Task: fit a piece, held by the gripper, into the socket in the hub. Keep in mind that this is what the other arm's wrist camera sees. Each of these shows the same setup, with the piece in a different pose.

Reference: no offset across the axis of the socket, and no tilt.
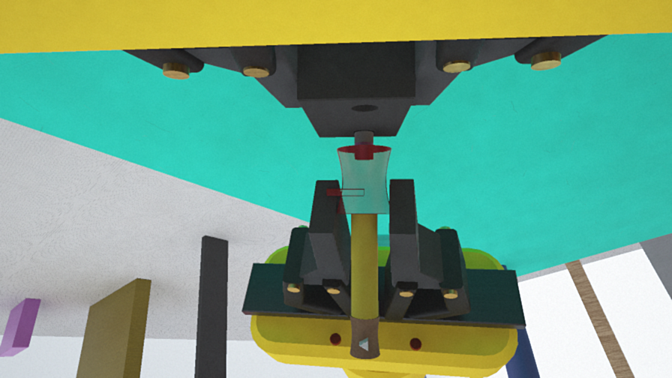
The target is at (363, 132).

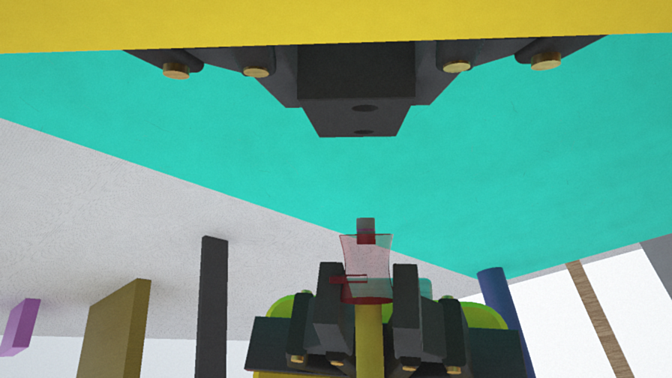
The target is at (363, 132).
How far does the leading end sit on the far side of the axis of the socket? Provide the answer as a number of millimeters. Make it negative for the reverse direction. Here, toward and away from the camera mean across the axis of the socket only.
3.1
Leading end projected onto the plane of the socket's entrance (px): (365, 134)
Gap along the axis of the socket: 26.5 mm

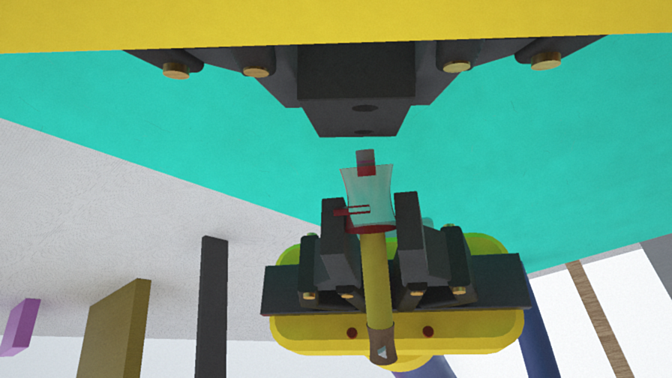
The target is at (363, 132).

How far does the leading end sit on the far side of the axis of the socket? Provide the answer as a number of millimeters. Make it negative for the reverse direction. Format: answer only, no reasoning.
1.4
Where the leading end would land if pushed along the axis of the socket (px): (364, 133)
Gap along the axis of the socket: 5.3 mm

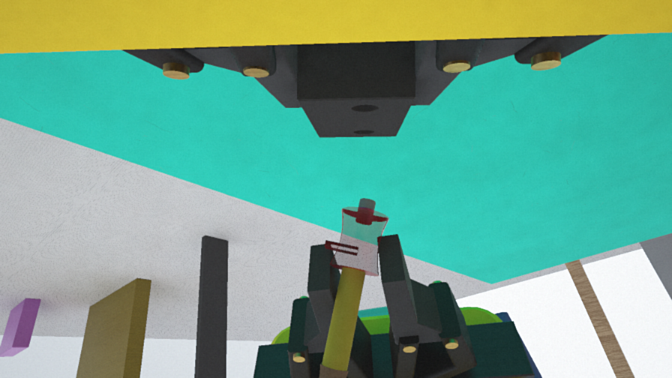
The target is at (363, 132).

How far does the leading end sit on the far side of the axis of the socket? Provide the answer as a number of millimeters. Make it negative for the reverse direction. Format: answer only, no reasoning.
19.4
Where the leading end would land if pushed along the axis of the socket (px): (367, 143)
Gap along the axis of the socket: 20.8 mm

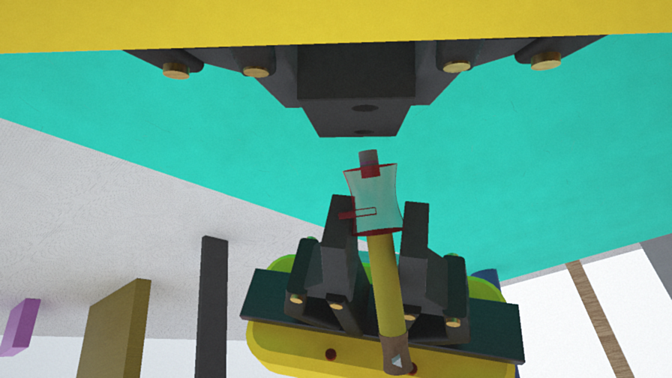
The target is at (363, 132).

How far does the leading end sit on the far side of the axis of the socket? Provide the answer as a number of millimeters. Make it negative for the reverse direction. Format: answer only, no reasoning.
-0.6
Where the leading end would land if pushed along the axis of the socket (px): (367, 131)
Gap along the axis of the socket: 5.9 mm

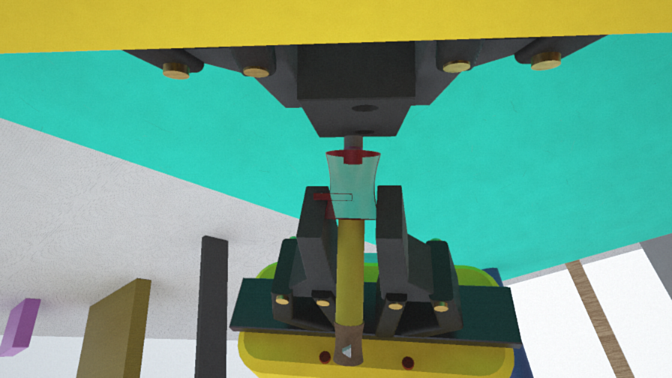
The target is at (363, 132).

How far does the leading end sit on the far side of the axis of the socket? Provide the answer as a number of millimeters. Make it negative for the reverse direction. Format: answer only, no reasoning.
-1.6
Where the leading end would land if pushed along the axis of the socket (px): (353, 131)
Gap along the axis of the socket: 1.7 mm

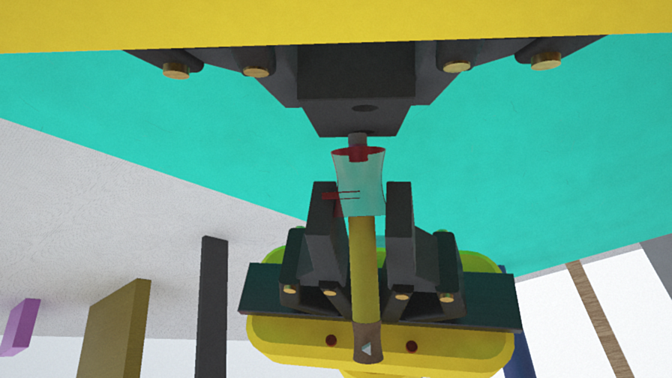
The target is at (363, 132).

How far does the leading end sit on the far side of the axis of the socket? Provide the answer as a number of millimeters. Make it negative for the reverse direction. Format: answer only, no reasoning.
-1.0
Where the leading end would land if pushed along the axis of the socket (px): (357, 131)
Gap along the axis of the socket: 0.9 mm

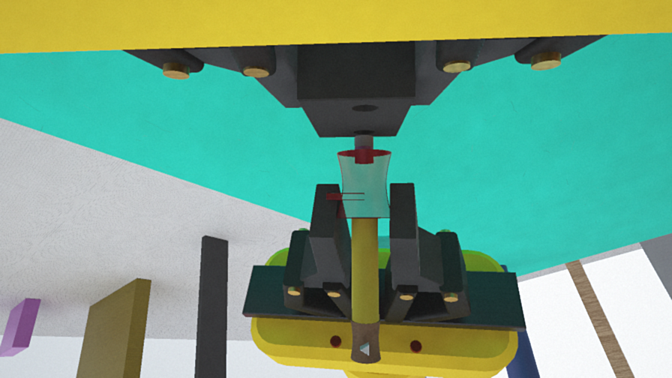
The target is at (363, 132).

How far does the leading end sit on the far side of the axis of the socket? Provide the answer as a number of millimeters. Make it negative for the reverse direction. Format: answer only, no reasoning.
0.0
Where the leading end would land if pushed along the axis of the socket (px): (363, 132)
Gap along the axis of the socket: 1.4 mm
